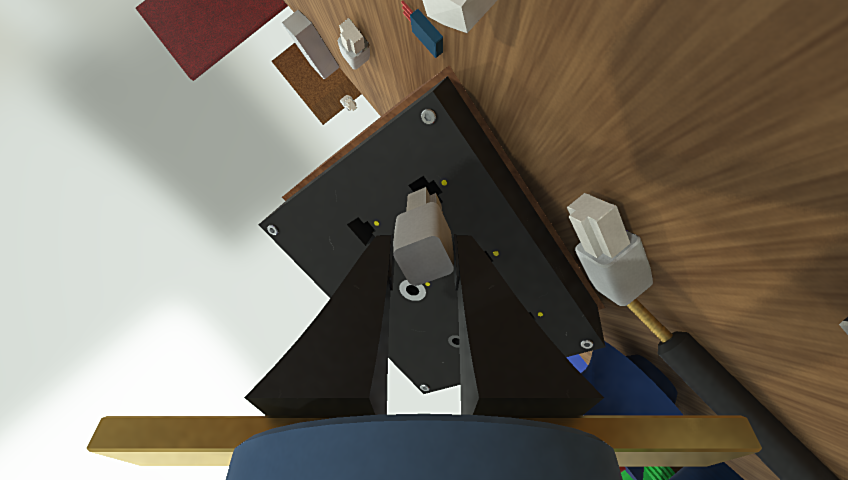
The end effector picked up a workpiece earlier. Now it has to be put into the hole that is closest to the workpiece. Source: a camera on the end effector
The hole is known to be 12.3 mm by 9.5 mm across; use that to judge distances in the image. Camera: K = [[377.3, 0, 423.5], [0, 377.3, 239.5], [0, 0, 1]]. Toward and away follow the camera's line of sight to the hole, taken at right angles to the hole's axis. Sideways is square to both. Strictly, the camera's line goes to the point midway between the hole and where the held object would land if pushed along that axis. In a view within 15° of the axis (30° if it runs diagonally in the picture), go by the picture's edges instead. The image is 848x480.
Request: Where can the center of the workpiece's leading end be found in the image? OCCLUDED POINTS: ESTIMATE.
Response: (423, 205)

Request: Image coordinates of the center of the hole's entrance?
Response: (425, 193)

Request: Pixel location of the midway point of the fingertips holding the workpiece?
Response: (424, 241)

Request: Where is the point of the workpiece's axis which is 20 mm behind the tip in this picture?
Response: (423, 233)

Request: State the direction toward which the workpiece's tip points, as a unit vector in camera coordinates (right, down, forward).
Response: [0.00, -0.51, 0.86]

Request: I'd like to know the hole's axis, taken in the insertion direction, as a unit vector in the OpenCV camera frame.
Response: [0.24, -0.54, 0.81]

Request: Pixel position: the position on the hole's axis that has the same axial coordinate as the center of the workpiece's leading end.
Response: (418, 207)

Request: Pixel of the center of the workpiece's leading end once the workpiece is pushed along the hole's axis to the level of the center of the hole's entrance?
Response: (431, 190)

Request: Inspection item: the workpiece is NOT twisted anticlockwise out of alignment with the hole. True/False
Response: True

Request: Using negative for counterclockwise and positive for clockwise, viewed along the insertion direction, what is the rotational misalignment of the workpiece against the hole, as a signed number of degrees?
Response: +13°

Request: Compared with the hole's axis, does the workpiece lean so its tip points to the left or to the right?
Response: Left

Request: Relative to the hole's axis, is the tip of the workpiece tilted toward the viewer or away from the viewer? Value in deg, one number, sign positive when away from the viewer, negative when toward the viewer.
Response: 9

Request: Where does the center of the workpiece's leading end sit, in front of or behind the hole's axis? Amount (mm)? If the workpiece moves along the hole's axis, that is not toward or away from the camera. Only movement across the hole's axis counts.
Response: 2.1 mm in front
